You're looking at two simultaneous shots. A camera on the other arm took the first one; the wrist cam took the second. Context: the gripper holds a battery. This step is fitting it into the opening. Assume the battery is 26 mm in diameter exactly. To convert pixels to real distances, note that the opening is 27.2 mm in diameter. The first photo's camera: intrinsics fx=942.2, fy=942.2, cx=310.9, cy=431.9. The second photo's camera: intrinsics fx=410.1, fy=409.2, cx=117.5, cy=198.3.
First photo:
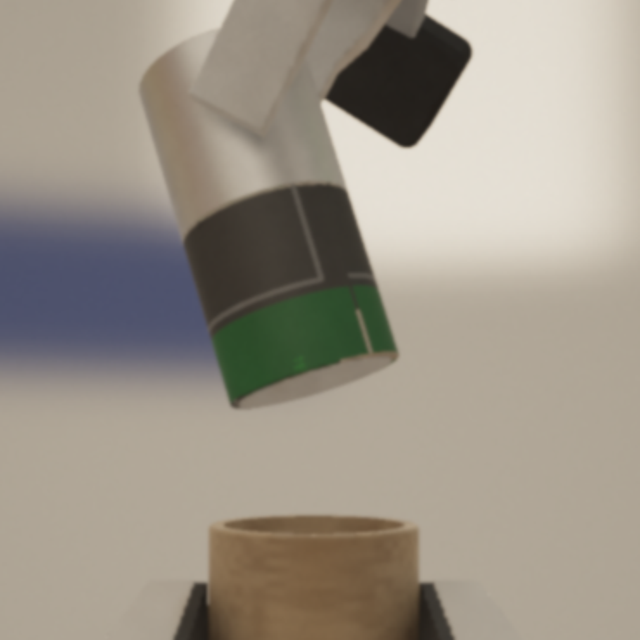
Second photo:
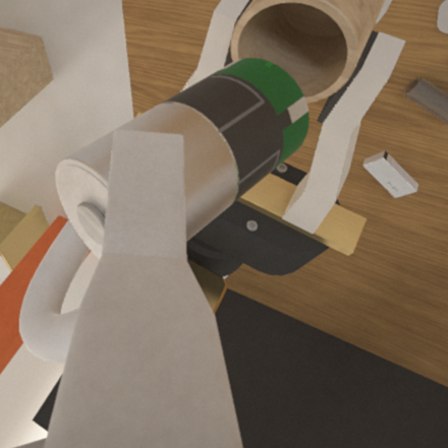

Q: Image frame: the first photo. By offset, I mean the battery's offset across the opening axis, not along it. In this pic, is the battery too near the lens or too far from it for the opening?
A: Too near

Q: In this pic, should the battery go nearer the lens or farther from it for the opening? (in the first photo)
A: Farther

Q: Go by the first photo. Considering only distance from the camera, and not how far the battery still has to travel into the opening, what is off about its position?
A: It is too close to the camera

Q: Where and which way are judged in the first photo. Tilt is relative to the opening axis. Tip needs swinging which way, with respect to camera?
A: Away from the camera.

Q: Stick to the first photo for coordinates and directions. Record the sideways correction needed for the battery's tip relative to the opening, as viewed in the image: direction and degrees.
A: Left, 16.7°

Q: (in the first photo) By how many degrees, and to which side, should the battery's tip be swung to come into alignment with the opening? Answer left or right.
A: 16.7 degrees, left

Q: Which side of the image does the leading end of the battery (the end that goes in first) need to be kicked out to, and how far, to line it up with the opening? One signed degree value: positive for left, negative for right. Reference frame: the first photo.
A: 16.7°
